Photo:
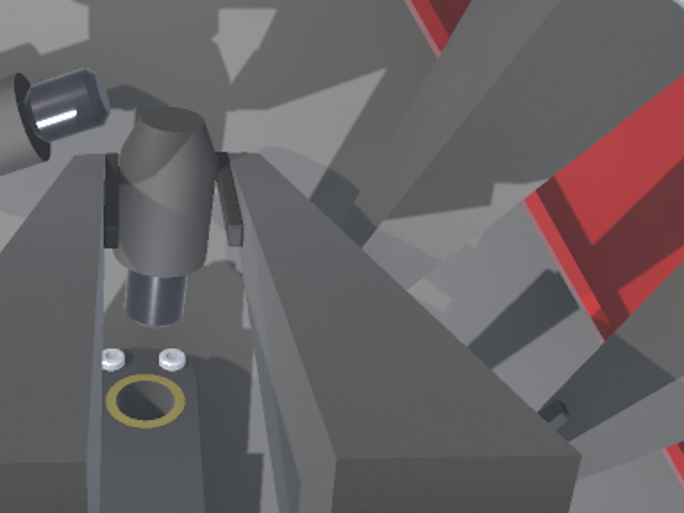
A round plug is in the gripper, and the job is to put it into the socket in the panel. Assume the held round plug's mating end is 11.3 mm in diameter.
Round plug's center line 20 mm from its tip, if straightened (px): [153, 224]
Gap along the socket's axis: 0.0200 m
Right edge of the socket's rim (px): [174, 400]
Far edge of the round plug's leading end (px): [153, 304]
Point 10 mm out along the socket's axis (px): [145, 359]
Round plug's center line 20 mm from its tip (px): [162, 223]
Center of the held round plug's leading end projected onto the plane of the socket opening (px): [153, 399]
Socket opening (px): [145, 400]
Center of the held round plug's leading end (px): [153, 315]
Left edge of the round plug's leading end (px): [132, 314]
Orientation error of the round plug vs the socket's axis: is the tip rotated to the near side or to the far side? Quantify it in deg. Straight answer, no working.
1.7 degrees to the near side
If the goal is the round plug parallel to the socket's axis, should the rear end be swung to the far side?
No
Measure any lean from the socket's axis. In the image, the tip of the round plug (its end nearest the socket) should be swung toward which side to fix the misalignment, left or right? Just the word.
right
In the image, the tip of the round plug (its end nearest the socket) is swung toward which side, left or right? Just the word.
left
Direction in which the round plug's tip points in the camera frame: [-0.08, 0.92, 0.39]
